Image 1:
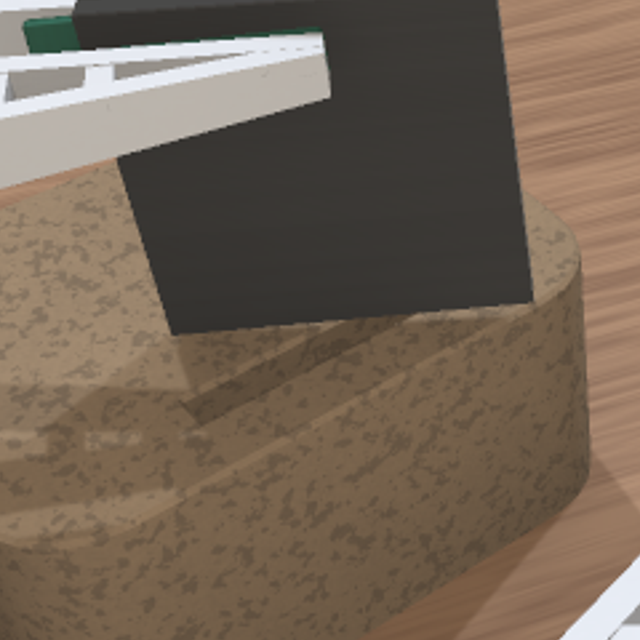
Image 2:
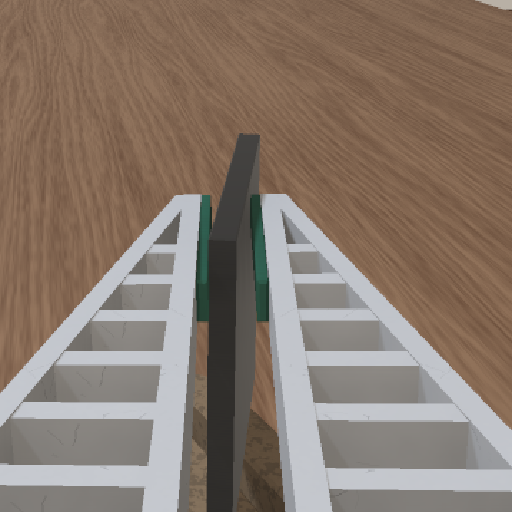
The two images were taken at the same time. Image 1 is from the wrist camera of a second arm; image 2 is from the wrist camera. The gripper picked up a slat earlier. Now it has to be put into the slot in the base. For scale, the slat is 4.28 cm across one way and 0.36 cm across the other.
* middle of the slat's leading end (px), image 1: (356, 310)
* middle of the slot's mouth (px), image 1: (358, 324)
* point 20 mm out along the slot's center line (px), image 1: (338, 197)
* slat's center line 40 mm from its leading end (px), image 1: (298, 40)
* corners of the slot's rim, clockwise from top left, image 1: (183, 398), (495, 239), (516, 257), (203, 420)
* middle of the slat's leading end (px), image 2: (233, 449)
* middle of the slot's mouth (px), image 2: (234, 462)
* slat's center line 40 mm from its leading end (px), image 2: (237, 218)
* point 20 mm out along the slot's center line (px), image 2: (233, 349)
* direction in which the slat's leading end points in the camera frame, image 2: [0.01, 0.95, 0.30]
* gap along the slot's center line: 2 mm
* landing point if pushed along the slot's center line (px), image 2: (233, 462)
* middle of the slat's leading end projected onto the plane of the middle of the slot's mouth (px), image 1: (358, 324)

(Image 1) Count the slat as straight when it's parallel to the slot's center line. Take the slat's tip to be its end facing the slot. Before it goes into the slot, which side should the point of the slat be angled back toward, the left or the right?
It should be angled back toward the left.

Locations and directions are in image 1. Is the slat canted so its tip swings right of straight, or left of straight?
Right

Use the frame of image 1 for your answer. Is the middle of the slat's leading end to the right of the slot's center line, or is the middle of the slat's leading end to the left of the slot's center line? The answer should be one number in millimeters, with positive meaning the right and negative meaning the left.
0

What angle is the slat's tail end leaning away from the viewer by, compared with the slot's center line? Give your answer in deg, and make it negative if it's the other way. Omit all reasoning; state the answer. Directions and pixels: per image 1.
-1

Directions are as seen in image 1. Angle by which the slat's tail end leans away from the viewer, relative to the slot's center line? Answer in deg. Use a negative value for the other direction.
-1

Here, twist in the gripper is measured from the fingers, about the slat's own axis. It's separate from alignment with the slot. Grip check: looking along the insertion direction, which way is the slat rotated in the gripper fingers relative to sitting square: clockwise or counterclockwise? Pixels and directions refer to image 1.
Clockwise

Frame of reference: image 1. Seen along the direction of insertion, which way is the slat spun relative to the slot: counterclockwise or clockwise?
It's spun clockwise.
